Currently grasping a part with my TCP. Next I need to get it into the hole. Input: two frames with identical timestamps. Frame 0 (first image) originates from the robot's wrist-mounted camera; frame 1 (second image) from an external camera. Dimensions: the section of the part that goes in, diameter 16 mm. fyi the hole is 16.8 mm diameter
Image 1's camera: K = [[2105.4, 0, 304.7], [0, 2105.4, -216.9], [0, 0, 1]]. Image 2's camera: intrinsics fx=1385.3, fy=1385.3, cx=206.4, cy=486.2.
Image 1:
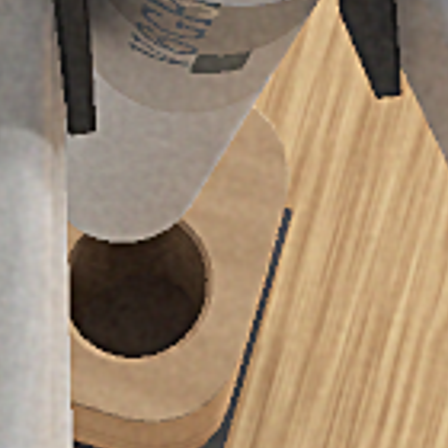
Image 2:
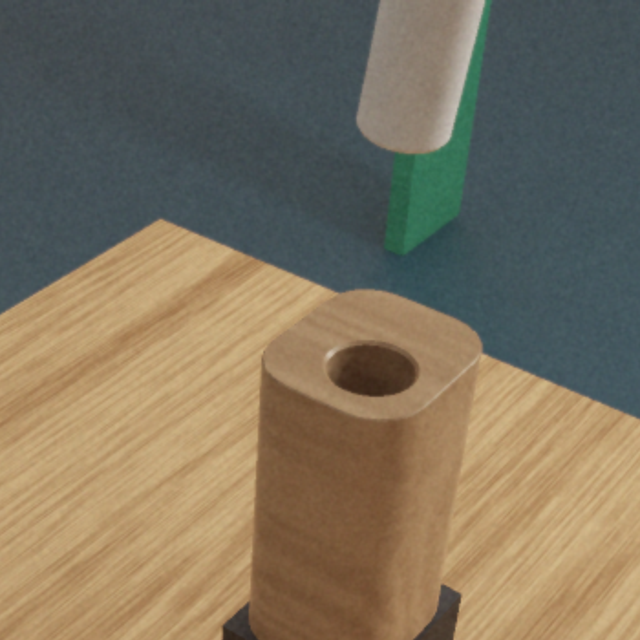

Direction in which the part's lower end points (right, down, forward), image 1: [-0.16, 0.36, 0.92]
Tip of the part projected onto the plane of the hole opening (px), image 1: (132, 235)
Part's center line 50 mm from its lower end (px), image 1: (174, 29)
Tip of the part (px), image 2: (402, 132)

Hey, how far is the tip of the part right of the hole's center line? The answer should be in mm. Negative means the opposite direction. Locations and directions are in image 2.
+1

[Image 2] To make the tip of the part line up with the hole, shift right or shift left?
Left
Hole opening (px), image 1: (134, 282)

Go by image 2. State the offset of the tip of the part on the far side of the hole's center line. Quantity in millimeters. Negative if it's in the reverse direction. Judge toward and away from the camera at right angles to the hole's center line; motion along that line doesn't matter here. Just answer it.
+5

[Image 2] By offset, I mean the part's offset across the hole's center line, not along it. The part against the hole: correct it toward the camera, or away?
toward the camera

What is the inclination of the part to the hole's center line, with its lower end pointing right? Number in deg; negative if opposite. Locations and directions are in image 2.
-6
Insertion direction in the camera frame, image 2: [-0.02, 0.76, 0.65]
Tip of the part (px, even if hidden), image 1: (122, 159)
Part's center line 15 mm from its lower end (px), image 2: (421, 47)
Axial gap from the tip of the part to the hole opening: 45 mm
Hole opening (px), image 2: (371, 367)
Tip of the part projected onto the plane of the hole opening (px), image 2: (377, 351)
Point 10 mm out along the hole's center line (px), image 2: (376, 322)
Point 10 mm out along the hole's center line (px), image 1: (132, 270)
